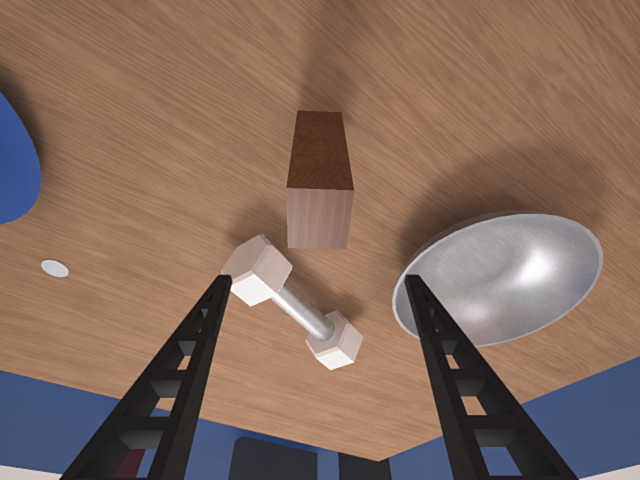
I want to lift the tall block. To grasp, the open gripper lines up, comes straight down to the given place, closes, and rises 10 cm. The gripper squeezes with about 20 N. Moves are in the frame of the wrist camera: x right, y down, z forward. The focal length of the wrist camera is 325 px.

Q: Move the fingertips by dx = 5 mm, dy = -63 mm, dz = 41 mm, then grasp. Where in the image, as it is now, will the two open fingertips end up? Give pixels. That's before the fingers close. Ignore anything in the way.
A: [263, 145] and [392, 145]

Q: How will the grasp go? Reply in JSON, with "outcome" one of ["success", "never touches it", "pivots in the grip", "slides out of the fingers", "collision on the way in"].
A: {"outcome": "never touches it"}
